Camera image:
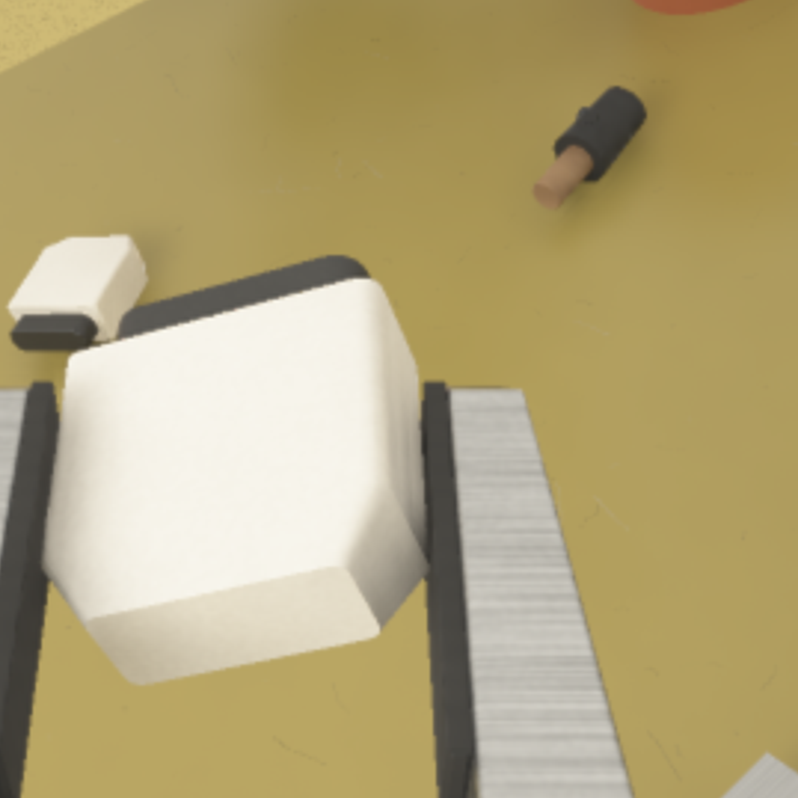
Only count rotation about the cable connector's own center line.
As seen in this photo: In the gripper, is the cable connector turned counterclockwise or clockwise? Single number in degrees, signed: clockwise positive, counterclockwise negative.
-20
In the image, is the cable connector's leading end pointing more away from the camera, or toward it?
away
